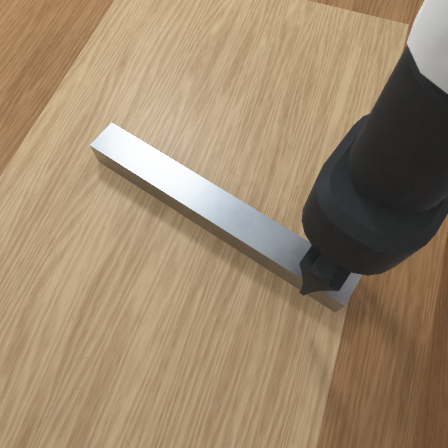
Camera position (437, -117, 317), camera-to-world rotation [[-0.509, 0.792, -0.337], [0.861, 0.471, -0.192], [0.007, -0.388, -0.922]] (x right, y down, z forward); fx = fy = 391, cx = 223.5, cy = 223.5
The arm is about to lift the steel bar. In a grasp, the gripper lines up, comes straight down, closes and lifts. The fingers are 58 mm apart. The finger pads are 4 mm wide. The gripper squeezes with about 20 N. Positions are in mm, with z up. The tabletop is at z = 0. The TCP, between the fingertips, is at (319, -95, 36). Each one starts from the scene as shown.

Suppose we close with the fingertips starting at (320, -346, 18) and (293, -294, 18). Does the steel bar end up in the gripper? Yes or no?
No

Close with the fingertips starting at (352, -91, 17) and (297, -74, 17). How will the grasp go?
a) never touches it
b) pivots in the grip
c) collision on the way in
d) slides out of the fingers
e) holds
b
